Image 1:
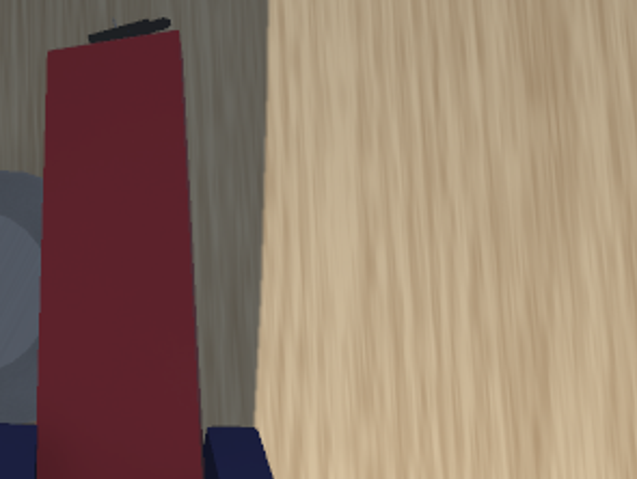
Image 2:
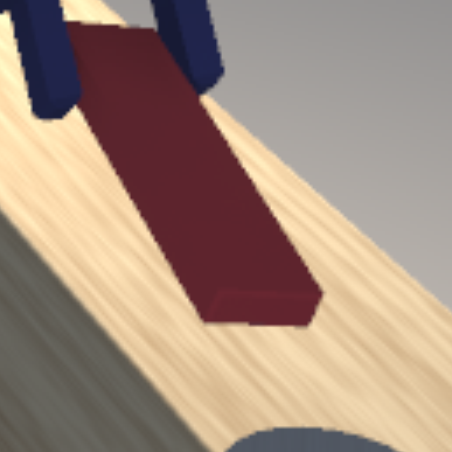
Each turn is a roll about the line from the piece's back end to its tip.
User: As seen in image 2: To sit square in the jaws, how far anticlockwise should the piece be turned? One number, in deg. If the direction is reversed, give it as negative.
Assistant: 15
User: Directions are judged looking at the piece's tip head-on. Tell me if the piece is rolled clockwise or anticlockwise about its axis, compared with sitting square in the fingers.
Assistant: Clockwise
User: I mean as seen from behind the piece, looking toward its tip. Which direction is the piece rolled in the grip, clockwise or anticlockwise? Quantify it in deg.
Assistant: 15° anticlockwise
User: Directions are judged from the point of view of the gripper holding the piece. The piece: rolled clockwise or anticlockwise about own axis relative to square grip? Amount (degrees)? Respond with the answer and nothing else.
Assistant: 15° anticlockwise
